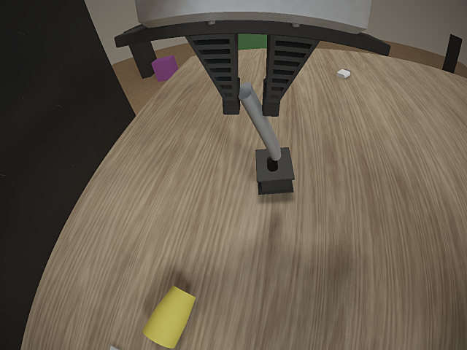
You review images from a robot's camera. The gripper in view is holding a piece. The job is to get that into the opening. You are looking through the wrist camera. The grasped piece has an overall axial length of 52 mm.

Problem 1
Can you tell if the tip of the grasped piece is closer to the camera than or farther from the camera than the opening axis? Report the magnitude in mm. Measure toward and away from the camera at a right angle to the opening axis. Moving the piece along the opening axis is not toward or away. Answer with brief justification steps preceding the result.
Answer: Lower end at [275, 151], opening at [272, 163]
Gap along the axis ≈ 30.0 mm
Pushed straight in, it lands at [276, 179]
Its miss has a component of 16.0 px closer to the camera
Scale that way ≈ 0.94 px/mm
Offset = 16.0 / 0.94 = 17.0 mm
Answer: 17.0 mm closer
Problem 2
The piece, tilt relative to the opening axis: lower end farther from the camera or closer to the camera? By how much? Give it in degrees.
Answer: 6° farther
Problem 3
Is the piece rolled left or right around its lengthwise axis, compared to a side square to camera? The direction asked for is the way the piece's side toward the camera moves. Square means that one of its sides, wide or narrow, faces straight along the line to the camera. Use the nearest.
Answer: Left
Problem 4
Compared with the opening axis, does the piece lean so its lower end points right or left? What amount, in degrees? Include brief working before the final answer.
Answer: Lower end at [275, 151]
50 mm back along its center line: [246, 93]
If it were straight, that would be at [271, 83]
The difference has a component of 25.8 px left
At about 1.92 px/mm, that's 25.8 / 1.92 = 13.4 mm
Its tail end leans asin(13.4 / 50) = 16° that way, so its lower end points right
Answer: 16° right
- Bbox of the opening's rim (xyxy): [266, 155, 278, 171]
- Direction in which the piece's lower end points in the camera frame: [0.44, 0.51, 0.74]
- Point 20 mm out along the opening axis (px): [271, 145]
